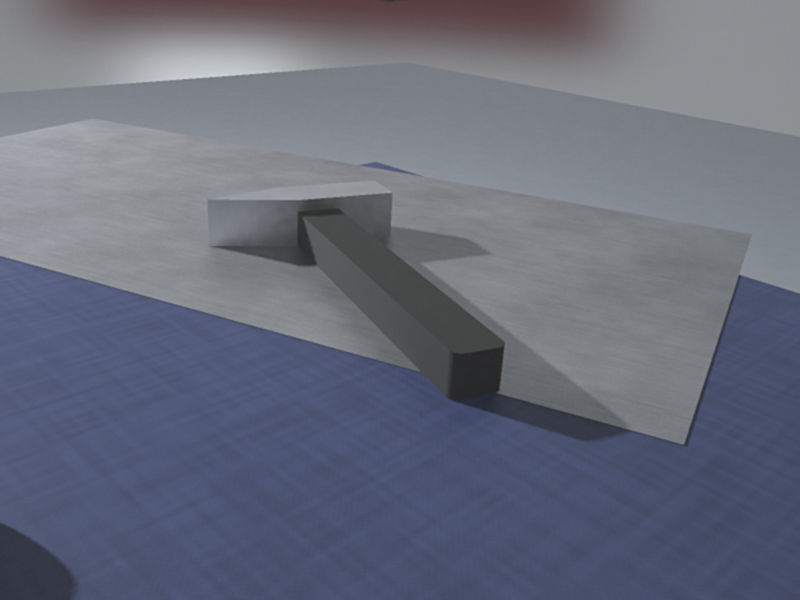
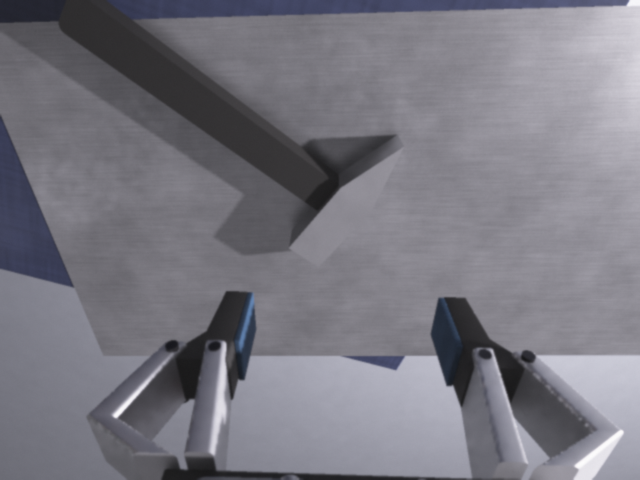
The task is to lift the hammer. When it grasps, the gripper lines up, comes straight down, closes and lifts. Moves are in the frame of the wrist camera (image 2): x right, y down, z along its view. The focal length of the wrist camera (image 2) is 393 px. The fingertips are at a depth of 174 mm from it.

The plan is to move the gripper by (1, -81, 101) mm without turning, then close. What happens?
A finger hits the hammer on the way in.
